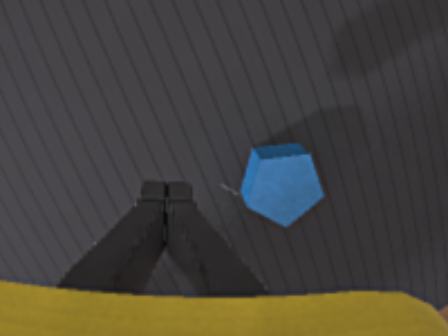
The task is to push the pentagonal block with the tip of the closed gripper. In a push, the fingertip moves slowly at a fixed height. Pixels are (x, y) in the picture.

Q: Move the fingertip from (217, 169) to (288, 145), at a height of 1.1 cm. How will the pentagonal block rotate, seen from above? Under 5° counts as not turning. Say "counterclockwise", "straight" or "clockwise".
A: clockwise
